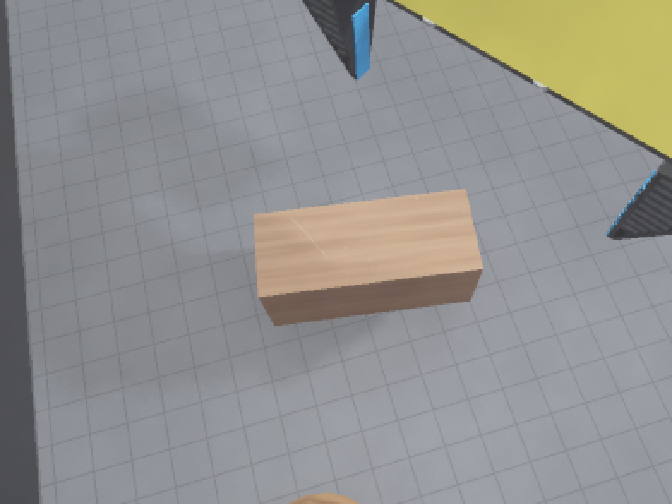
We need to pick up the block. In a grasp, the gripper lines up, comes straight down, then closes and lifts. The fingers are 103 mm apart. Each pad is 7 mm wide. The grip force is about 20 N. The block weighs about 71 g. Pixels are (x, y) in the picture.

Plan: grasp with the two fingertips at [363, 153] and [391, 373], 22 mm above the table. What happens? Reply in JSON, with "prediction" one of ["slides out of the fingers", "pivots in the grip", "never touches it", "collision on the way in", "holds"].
{"prediction": "holds"}
